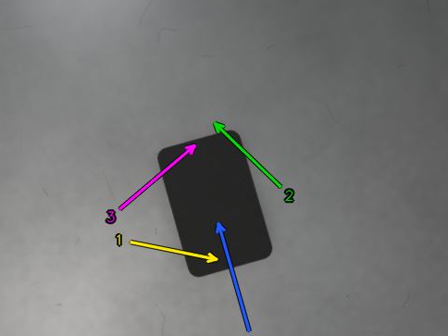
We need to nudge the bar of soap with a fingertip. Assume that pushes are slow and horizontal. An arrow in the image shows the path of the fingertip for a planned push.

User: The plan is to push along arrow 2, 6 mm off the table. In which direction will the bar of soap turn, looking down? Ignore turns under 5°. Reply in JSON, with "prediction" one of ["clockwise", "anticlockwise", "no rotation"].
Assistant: {"prediction": "anticlockwise"}
